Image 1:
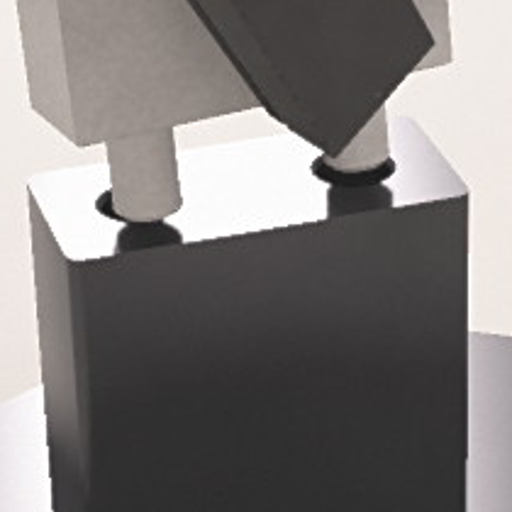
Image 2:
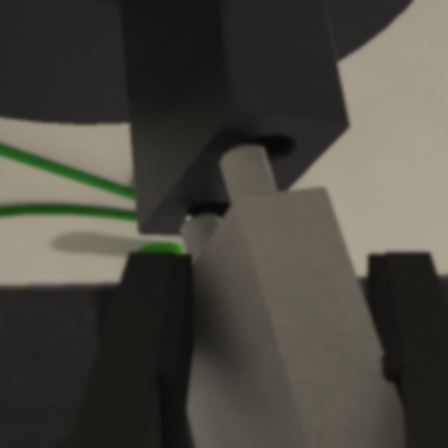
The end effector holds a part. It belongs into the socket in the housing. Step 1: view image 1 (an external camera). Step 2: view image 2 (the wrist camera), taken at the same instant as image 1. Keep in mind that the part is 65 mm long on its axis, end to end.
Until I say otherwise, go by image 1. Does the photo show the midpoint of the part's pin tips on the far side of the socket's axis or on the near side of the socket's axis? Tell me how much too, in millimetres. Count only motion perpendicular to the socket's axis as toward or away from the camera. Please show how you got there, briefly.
Image 1: tip at (254, 186), socket at (247, 184)
Image 2: tip at (219, 189), socket at (237, 182)
Let g be the gap along the axis, d the offset away from image 1's camera, and s the offset to the right in image 1
s ≈ 0.7 mm
In image 1 it looks -0.2 mm out along the axis: 0.89 g + 0.46 d = -0.2
In image 2 it looks -2.7 mm across the axis (right is positive): 0.74 d - 0.68 s = -2.7
Solving: g = 1.3 mm, d = -3.0 mm
Answer: near side, 3.0 mm
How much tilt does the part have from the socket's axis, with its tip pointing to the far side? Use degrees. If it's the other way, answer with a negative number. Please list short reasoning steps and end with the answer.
Tip at (254, 186)
10 mm back along its center line: (242, 83)
If it were straight, that would be at (251, 88)
The difference has a component of 6.3 px to the far side
At about 4.84 px/mm, that's 6.3 / 4.84 = 1.3 mm
Its rear end leans asin(1.3 / 10) = 7° that way, so its tip points to the near side
Answer: -7
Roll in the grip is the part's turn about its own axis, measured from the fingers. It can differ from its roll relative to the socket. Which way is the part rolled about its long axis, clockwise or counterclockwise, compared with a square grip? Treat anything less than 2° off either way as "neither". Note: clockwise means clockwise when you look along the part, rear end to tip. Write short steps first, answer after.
Across its tip, its midline runs from (117, 219) to (386, 155)
Square in the fingers, that would run from (143, 232) to (359, 143)
So it's rolled about 20° clockwise
Answer: clockwise
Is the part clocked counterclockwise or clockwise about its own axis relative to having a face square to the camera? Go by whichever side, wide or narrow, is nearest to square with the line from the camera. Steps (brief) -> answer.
Across its tip, its midline runs from (117, 219) to (386, 155)
Square to the camera, that would run from (109, 202) to (398, 170)
So it's rolled about 20° counterclockwise
Answer: counterclockwise
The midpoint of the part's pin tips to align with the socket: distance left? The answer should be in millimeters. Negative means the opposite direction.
0.7
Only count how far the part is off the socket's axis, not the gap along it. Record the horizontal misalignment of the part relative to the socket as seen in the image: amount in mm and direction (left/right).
0.7 mm right
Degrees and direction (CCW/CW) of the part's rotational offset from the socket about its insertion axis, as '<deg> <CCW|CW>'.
6 CCW
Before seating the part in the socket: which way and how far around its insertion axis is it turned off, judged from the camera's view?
counterclockwise 6°
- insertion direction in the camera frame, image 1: [0.00, 0.86, 0.51]
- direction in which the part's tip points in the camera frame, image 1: [0.08, 0.92, 0.39]
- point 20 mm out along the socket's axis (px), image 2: (256, 318)
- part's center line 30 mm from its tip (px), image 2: (280, 399)
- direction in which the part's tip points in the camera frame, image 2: [-0.29, -0.82, 0.49]
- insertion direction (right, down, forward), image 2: [-0.14, -0.83, 0.54]
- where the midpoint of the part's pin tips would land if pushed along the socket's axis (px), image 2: (218, 180)
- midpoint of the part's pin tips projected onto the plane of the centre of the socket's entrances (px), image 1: (254, 199)
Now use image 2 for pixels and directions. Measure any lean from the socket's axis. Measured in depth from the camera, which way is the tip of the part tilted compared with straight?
Toward the camera
